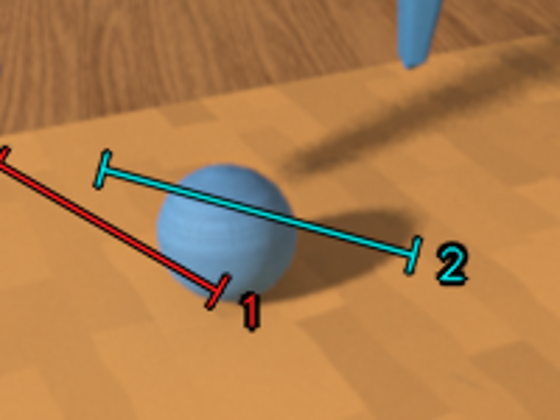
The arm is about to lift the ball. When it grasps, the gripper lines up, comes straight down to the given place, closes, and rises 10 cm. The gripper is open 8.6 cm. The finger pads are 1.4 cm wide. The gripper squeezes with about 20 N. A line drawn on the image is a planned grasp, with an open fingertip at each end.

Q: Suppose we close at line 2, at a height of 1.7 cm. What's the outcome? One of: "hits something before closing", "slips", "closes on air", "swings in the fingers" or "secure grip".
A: secure grip
